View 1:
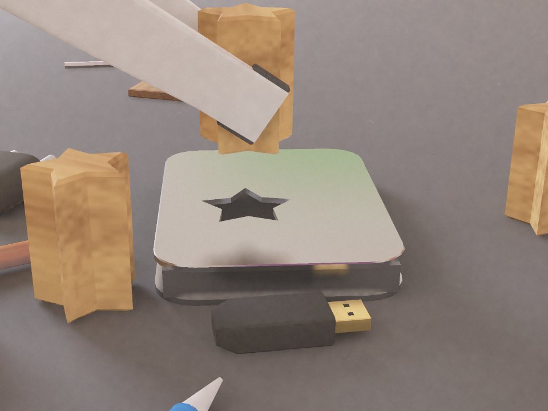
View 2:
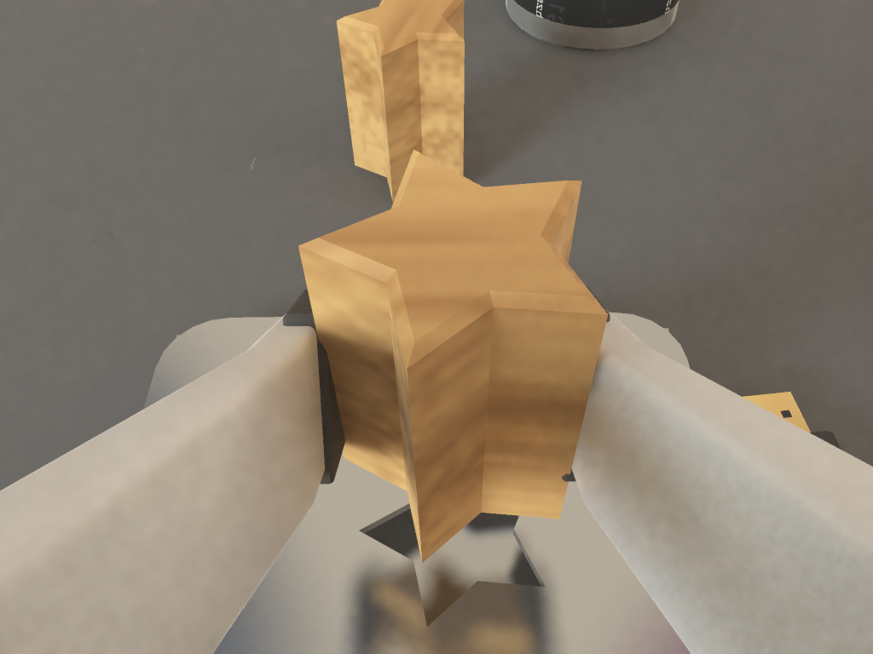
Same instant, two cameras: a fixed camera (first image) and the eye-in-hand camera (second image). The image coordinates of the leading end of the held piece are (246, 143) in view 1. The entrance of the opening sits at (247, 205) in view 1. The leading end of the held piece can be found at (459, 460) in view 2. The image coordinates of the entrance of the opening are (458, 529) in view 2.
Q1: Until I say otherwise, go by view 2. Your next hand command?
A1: It's lined up and straight, so guide it straight in.
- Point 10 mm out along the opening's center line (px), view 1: (247, 180)
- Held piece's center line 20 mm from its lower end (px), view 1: (247, 89)
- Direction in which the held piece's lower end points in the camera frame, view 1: [-0.01, 0.92, 0.39]
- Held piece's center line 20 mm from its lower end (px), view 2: (459, 386)
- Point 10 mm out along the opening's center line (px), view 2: (458, 504)
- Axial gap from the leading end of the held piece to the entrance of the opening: 24.8 mm
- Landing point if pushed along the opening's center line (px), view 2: (458, 529)
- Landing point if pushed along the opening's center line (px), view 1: (247, 205)
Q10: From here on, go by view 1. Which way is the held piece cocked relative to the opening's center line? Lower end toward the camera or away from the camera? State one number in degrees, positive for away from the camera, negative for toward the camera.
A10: 0
